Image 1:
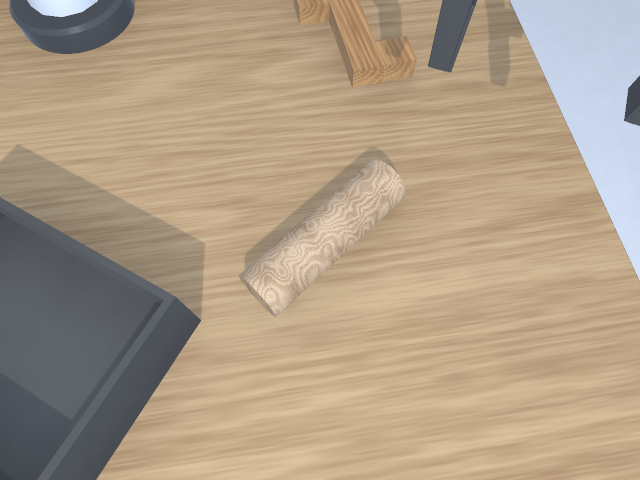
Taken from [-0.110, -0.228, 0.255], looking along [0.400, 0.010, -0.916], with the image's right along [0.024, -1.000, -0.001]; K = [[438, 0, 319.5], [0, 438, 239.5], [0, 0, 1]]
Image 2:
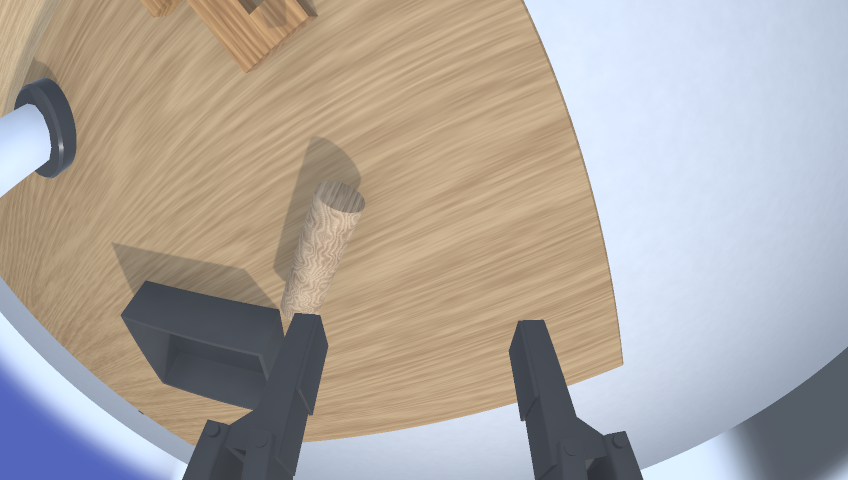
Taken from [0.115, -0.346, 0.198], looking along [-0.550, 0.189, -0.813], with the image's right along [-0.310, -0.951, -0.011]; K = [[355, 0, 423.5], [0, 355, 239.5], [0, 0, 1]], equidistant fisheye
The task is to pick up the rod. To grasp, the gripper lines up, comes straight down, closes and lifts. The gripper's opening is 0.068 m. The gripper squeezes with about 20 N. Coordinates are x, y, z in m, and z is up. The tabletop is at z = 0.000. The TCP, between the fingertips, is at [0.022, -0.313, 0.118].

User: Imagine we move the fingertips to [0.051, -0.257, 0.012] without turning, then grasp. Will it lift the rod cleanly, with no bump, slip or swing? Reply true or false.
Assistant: false
